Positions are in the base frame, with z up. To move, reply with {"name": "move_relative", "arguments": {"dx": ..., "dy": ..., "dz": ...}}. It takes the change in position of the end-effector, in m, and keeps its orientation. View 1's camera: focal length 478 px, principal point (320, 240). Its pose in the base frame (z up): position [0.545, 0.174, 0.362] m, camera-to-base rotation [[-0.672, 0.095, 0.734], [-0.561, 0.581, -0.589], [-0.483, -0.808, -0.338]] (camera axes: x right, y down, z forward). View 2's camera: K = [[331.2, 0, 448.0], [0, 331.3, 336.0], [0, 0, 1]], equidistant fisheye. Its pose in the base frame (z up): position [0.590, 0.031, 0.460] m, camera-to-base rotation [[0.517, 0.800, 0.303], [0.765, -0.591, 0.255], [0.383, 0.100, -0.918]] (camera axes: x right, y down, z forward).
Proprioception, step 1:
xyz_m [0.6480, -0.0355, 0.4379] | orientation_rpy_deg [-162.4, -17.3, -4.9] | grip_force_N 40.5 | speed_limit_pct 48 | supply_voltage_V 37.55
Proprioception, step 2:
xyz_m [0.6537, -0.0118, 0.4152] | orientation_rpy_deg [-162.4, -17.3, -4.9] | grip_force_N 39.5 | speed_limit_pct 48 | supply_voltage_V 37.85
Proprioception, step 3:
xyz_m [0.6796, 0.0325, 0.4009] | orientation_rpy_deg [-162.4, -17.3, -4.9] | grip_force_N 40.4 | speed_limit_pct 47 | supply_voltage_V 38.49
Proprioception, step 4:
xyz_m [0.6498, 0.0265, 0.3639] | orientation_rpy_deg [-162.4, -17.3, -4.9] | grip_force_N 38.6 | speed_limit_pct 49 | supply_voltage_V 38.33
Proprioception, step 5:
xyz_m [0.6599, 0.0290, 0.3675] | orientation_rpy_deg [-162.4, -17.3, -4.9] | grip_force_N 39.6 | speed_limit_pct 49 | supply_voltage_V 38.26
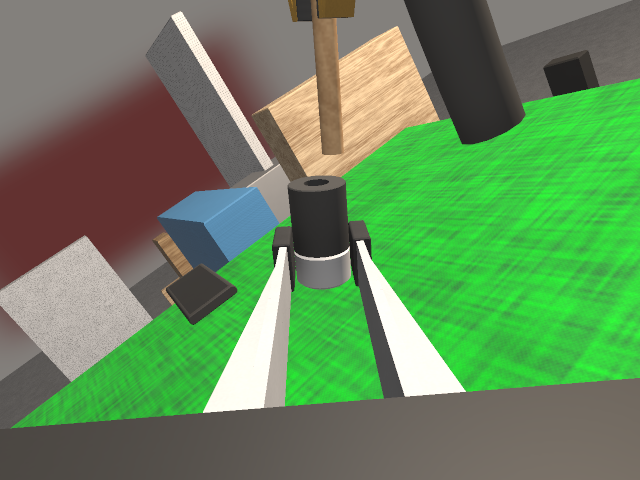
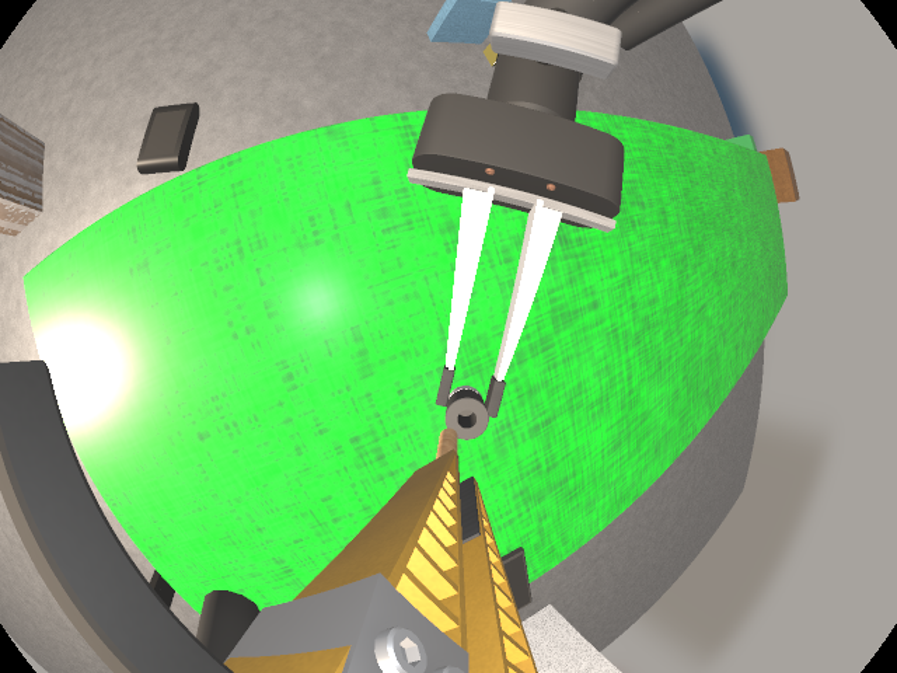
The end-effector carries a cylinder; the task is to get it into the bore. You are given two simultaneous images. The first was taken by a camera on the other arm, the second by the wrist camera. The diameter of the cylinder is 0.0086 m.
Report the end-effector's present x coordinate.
0.6599 m
